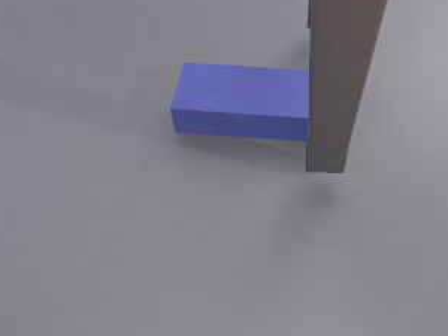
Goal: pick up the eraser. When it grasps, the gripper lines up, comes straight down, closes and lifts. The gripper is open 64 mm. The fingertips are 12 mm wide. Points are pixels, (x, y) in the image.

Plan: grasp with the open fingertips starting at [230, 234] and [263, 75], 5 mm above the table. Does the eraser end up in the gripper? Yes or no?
Yes
